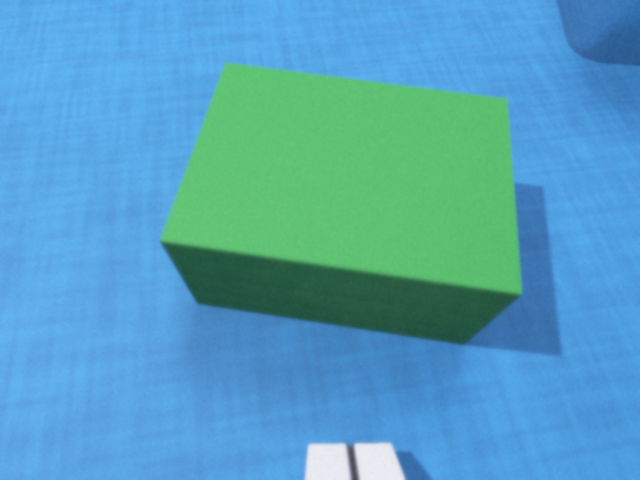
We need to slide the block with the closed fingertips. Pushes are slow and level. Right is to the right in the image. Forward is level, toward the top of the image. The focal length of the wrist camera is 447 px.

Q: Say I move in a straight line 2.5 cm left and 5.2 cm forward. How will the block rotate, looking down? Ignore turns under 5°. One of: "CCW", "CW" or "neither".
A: CW

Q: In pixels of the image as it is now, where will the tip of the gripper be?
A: (253, 264)

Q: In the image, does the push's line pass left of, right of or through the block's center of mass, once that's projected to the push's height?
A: Left of it

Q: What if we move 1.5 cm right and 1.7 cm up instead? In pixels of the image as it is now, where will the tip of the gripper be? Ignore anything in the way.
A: (435, 470)

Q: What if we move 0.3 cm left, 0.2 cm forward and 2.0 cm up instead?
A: (342, 456)
